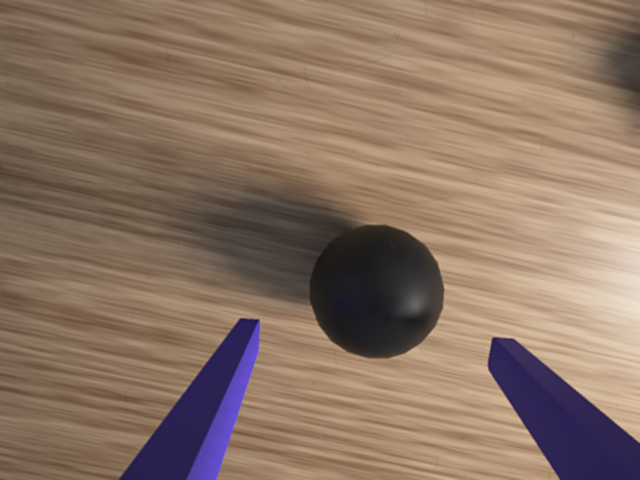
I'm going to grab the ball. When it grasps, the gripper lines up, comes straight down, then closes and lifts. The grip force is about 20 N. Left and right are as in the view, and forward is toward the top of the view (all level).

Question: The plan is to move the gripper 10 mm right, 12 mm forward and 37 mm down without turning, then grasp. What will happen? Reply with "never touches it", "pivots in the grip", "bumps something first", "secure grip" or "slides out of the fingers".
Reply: secure grip

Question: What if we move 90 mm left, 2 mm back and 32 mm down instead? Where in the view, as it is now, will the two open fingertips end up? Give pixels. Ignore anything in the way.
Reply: [66, 304] and [250, 318]

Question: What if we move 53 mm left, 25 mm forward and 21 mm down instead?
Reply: [131, 249] and [337, 264]

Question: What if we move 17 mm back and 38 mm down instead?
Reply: [275, 331] and [453, 344]

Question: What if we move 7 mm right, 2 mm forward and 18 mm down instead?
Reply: [285, 309] and [491, 325]

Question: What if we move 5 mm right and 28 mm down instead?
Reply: [282, 304] and [476, 319]

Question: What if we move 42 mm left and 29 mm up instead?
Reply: [95, 376] and [377, 398]
